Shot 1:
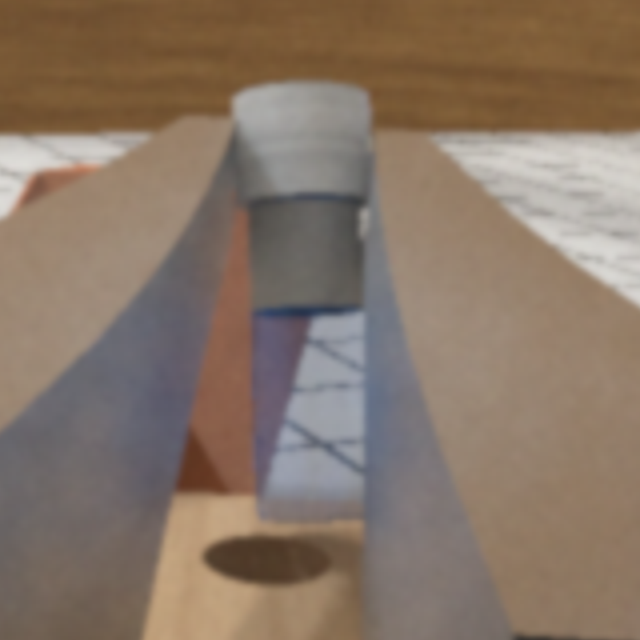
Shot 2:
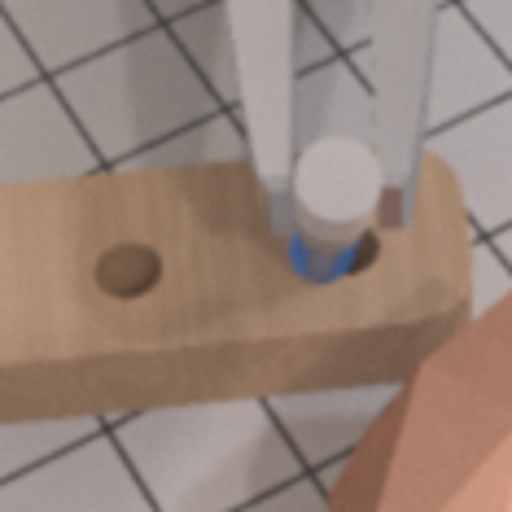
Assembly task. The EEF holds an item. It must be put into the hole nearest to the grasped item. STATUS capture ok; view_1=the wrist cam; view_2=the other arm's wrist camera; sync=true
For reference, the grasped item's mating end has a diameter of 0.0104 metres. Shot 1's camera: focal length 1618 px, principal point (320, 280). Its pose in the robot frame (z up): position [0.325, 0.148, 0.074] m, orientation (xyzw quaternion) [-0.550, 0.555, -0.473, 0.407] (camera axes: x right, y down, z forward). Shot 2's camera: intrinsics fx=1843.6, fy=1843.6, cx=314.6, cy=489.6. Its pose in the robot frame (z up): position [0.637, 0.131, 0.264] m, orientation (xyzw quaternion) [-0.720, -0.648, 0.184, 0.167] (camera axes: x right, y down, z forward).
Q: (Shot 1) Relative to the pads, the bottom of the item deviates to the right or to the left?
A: right
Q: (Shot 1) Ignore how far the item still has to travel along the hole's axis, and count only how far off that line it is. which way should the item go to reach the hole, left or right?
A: left
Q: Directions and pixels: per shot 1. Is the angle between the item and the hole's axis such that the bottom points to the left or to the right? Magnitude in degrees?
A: 6° right
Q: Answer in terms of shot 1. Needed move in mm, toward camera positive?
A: 3.1 mm
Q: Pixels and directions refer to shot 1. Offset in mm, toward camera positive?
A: -3.1 mm
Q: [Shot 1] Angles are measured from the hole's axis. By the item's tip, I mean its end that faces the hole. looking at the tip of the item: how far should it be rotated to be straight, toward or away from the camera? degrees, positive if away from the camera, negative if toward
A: +20°
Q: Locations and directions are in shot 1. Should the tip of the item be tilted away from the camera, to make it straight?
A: Yes
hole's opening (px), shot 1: (266, 559)
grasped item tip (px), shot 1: (314, 520)
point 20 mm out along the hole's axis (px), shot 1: (281, 338)
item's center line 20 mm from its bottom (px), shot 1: (307, 297)
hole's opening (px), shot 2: (345, 247)
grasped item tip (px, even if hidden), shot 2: (320, 254)
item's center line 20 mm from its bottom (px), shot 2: (329, 217)
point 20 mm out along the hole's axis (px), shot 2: (340, 170)
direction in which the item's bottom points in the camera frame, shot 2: [-0.06, 0.15, 0.99]
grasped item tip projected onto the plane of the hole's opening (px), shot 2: (321, 264)
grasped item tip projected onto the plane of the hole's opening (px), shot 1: (312, 548)
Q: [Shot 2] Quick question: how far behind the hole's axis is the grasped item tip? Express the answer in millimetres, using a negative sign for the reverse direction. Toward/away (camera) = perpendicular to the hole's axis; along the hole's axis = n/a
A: -3.0
